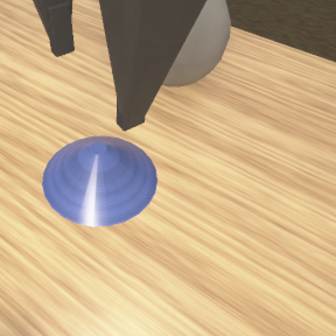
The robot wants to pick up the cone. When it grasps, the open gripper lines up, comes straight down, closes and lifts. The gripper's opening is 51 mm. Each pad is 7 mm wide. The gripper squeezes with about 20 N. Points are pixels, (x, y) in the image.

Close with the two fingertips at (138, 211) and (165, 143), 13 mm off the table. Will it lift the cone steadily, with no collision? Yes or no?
No
